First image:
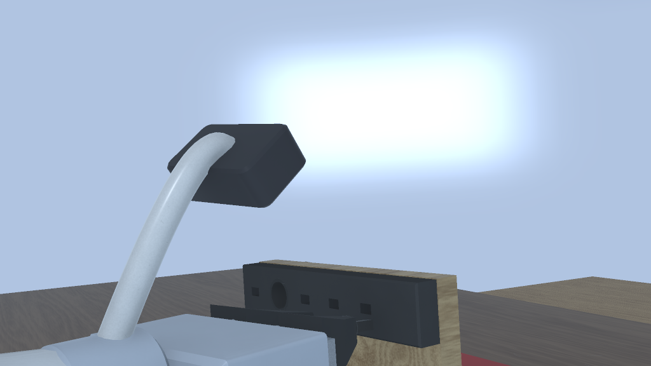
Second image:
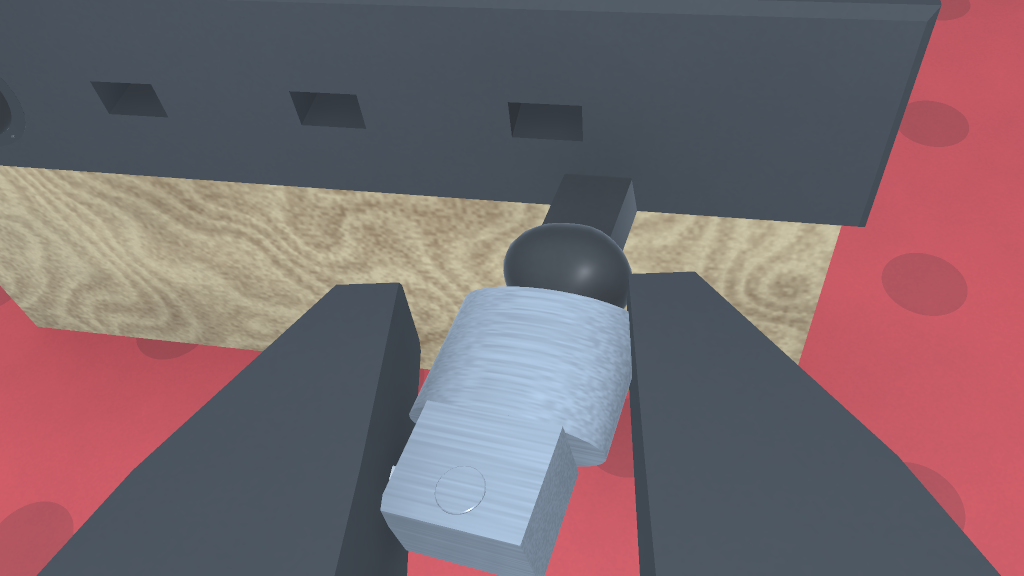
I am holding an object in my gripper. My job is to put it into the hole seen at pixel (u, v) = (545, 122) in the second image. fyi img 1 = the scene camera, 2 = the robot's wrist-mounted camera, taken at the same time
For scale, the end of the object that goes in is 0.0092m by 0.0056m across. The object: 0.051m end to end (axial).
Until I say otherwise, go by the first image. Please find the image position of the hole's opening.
[365, 308]
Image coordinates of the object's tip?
[369, 324]
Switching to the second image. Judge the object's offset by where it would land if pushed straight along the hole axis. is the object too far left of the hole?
no
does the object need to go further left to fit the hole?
yes
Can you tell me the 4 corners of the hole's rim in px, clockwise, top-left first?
[507, 102], [581, 105], [583, 141], [511, 137]
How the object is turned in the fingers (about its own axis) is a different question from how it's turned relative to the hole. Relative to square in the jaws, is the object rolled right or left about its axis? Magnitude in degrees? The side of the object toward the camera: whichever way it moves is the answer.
Left, 8°
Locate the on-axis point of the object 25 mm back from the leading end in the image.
[542, 339]
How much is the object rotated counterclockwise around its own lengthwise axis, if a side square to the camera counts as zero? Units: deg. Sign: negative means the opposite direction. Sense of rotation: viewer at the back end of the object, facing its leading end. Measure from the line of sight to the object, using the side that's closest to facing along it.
24
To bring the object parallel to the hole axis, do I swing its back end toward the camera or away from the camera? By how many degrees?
Toward, 1°
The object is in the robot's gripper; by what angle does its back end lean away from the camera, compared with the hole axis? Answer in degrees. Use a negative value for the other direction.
1
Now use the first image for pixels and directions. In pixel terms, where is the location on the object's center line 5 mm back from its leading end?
[361, 325]
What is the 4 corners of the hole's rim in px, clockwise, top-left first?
[360, 302], [370, 304], [371, 314], [360, 313]
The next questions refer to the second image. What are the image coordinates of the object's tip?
[601, 190]
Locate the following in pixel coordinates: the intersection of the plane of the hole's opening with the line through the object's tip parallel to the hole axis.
[605, 167]
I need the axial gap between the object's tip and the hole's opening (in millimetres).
4 mm
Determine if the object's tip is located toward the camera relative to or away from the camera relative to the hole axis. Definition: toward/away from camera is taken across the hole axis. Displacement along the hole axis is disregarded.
Away
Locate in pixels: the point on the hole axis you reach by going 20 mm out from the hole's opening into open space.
[518, 236]
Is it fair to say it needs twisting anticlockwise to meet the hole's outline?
No
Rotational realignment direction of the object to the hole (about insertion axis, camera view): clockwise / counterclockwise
clockwise
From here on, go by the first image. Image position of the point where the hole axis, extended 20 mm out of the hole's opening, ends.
[338, 314]
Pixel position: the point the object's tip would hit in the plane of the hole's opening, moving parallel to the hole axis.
[375, 323]
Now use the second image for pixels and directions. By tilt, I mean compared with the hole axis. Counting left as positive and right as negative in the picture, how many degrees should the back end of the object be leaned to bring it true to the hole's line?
-9°
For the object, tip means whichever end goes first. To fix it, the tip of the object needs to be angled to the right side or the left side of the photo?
It needs to be angled to the left side.
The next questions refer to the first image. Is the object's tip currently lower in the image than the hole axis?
Yes
